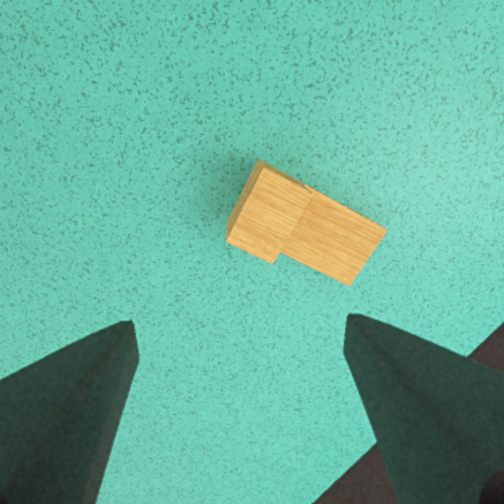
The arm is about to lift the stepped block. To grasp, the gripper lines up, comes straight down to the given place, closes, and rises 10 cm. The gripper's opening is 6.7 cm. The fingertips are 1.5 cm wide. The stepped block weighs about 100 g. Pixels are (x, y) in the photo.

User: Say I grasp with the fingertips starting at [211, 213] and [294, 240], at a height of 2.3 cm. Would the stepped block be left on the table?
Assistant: No.
